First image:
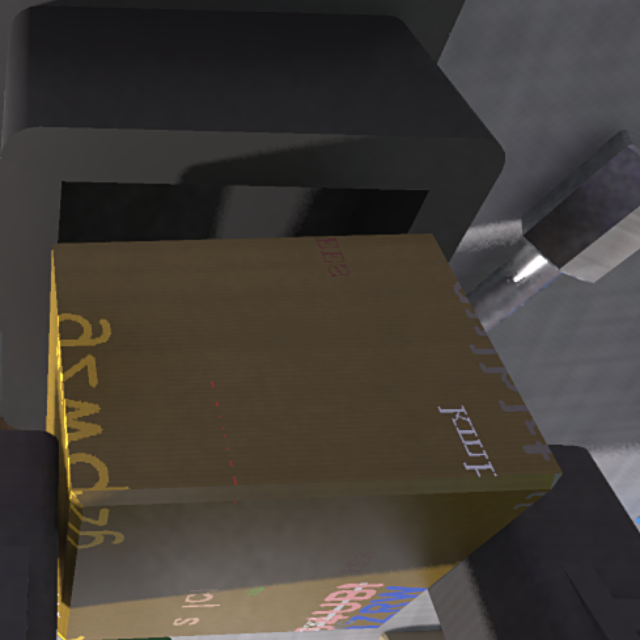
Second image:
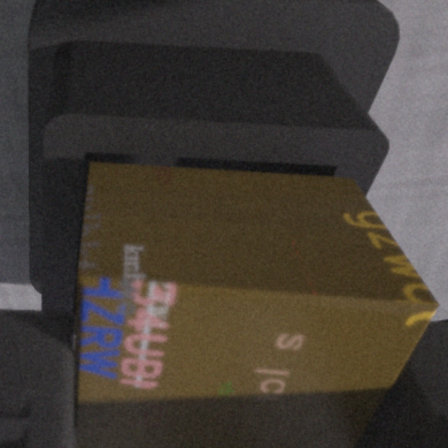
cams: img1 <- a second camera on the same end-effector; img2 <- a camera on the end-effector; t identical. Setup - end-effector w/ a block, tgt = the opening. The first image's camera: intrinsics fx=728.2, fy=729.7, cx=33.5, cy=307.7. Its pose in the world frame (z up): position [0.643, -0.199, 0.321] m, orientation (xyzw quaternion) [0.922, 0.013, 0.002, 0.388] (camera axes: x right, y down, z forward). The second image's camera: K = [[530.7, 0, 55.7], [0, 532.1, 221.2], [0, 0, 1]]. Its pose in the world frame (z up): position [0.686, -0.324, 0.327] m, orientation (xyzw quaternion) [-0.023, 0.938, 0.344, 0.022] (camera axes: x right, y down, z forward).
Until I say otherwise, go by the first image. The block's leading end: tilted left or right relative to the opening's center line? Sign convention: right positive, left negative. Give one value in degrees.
-1.1
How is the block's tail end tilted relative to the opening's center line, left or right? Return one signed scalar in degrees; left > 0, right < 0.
-1.1
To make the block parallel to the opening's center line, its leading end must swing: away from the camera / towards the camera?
away
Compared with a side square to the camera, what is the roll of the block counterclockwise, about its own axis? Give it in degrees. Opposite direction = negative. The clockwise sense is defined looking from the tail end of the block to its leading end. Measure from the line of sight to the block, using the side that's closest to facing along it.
-18.1
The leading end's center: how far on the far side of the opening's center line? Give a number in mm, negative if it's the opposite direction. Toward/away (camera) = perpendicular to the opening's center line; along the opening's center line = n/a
0.5
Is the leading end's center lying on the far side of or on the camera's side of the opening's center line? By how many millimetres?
far side, 0.5 mm
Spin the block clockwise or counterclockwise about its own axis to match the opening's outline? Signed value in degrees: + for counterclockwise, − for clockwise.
-1.4
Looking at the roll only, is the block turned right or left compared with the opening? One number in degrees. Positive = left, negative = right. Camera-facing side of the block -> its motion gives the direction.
1.4
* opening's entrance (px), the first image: x=209, y=314
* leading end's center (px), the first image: x=206, y=345
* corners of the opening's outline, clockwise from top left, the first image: x=61, y=181, x=429, y=190, x=317, y=411, x=47, y=405
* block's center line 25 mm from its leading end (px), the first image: x=256, y=557
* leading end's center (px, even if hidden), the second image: x=197, y=265
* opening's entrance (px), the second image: x=186, y=250
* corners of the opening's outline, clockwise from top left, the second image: x=84, y=151, x=337, y=165, x=265, y=326, x=72, y=314
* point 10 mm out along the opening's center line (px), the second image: x=195, y=294
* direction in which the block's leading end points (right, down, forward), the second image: [0.10, -0.57, 0.81]
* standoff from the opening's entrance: 4.4 mm
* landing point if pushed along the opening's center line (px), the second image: x=193, y=247
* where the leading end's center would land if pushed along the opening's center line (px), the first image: x=200, y=318
